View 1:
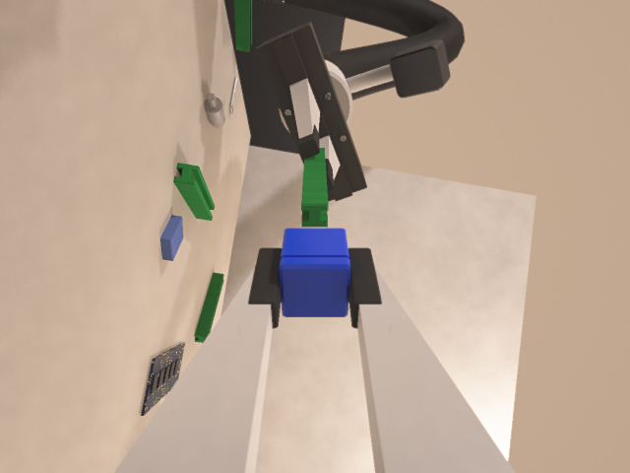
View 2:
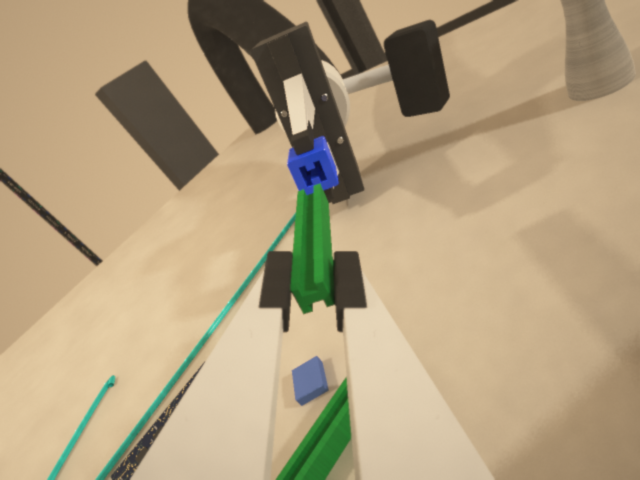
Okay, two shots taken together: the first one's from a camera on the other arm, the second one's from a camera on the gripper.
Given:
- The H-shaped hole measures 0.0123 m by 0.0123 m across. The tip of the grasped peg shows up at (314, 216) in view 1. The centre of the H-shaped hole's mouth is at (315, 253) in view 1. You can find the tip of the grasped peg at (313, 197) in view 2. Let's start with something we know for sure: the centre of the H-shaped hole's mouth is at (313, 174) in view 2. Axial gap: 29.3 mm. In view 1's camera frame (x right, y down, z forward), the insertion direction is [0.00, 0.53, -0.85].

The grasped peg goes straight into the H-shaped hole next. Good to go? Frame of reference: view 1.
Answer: Yes. It's lined up and straight, so push it straight in.
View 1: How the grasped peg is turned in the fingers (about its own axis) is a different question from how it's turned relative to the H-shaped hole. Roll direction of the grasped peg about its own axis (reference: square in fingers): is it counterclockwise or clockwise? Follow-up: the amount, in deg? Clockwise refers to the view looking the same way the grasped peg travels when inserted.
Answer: Counterclockwise, 22°
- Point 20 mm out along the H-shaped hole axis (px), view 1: (315, 226)
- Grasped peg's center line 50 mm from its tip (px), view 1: (314, 173)
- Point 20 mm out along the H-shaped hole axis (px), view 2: (313, 189)
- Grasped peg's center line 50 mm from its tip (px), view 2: (313, 253)
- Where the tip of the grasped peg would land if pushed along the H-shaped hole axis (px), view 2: (313, 174)
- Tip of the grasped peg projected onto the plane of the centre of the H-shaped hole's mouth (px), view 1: (314, 253)
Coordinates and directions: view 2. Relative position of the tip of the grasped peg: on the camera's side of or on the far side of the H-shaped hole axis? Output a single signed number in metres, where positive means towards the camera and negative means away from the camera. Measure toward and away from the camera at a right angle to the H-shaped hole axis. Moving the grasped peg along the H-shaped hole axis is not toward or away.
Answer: 0.000
